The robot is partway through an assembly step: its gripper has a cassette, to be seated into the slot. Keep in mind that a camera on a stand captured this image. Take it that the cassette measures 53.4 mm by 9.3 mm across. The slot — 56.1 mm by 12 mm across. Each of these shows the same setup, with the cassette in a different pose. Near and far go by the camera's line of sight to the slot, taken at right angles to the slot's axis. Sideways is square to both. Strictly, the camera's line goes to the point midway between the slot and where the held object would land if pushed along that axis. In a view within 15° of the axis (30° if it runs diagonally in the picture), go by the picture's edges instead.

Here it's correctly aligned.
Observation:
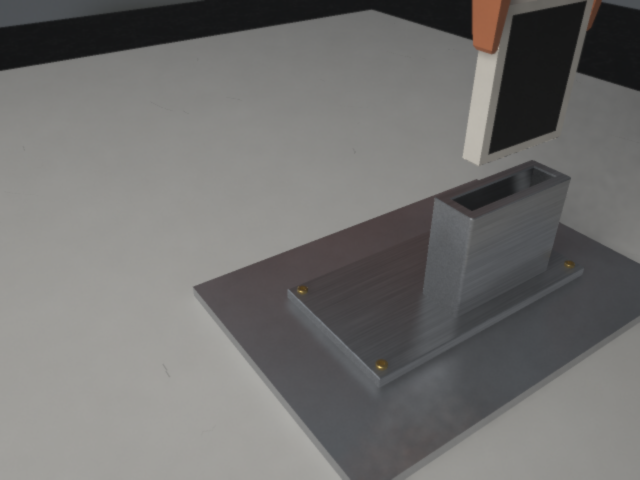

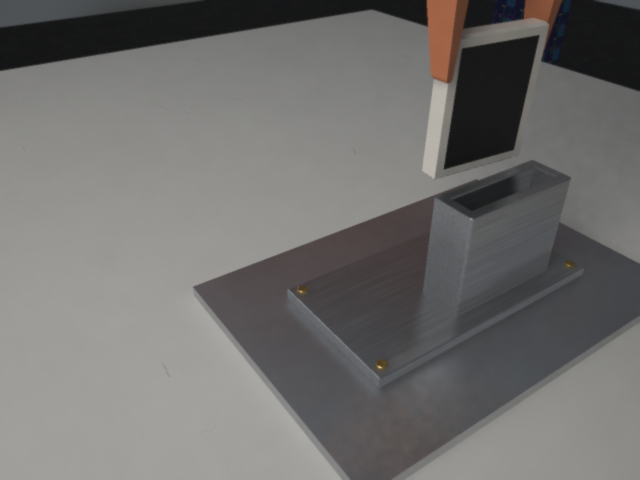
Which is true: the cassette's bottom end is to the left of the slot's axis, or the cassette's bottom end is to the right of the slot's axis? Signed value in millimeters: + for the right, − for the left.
-17

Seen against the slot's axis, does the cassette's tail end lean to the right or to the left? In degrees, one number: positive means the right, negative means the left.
1

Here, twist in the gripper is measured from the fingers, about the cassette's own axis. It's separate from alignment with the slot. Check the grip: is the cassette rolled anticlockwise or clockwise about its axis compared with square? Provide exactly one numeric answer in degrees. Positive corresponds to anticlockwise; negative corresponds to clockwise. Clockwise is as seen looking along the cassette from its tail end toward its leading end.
-5

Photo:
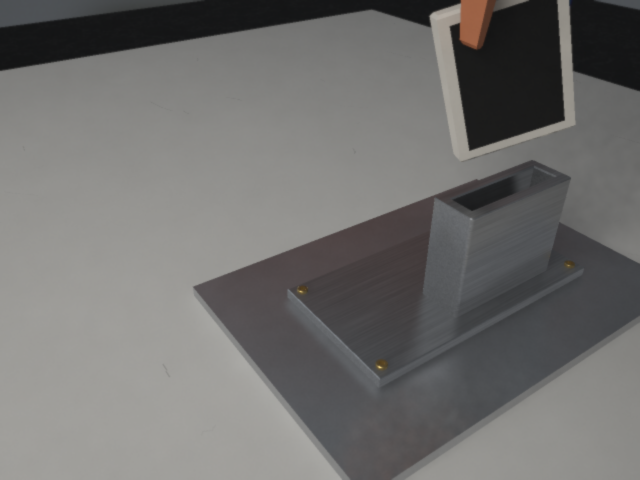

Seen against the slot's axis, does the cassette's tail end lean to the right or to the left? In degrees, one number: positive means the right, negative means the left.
-15

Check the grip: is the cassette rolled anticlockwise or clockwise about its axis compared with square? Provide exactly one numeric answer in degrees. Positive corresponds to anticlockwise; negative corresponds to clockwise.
-27

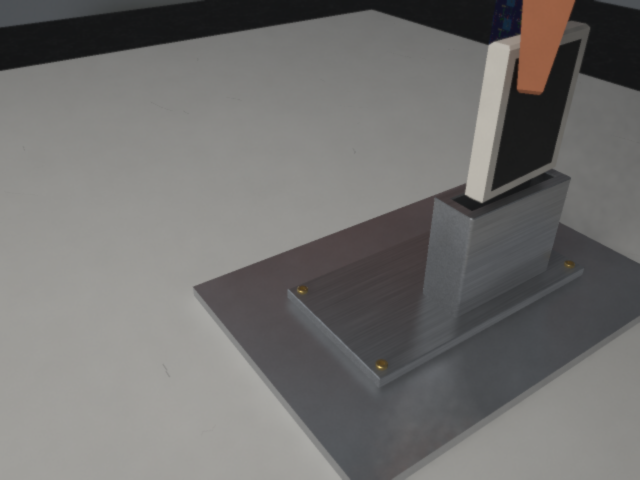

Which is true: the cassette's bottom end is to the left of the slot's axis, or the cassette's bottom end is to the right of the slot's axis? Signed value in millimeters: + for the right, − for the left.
2

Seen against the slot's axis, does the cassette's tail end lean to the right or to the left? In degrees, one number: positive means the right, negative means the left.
0

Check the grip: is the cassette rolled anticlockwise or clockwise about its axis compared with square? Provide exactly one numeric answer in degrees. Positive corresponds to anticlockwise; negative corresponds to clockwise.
-31

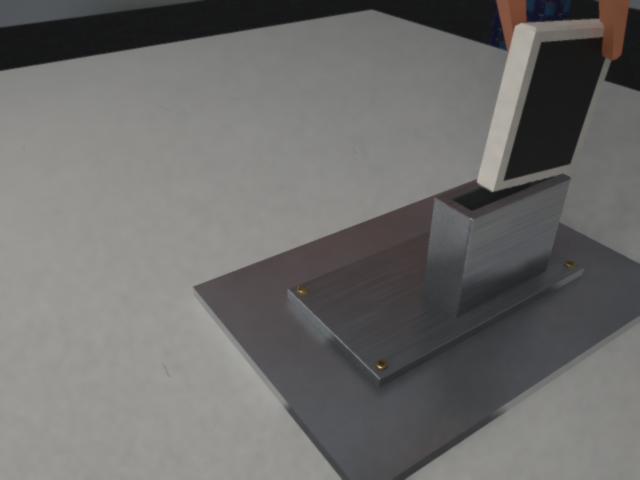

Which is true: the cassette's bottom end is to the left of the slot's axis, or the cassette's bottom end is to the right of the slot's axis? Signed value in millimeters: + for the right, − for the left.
8

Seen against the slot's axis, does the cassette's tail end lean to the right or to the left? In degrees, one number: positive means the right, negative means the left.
4

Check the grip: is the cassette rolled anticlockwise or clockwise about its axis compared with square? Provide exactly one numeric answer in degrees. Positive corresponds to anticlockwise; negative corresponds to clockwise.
31
